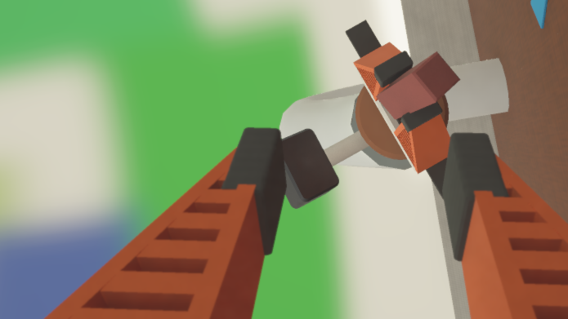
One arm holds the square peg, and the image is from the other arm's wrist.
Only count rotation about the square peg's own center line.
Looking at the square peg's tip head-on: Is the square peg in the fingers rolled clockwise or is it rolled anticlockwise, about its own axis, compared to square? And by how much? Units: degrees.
13° anticlockwise

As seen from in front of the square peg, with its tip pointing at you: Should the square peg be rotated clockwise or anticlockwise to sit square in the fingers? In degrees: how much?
13° clockwise

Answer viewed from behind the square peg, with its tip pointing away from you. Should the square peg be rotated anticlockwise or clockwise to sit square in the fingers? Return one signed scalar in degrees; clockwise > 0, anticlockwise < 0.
-13
